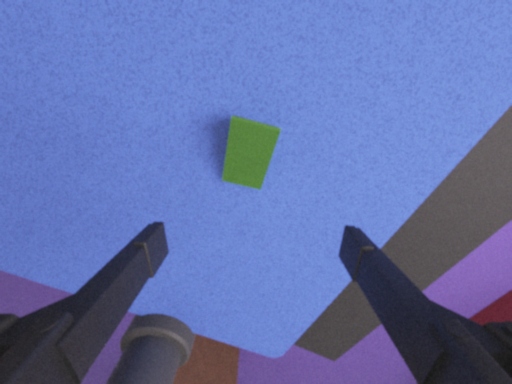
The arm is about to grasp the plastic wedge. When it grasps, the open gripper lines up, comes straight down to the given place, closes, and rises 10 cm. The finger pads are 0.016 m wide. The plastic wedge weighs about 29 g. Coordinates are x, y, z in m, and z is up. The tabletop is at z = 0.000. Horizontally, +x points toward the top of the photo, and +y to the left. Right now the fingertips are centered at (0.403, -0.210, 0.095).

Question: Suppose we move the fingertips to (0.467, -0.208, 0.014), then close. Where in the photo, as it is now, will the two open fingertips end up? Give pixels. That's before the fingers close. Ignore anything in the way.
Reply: (195, 104) and (309, 106)

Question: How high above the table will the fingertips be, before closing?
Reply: 0.014 m

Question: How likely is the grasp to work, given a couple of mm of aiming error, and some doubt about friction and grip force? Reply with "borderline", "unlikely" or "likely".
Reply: unlikely

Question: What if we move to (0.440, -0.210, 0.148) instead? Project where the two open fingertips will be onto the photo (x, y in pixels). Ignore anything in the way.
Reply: (7, 236) and (489, 245)

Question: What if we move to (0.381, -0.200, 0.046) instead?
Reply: (185, 224) and (298, 226)
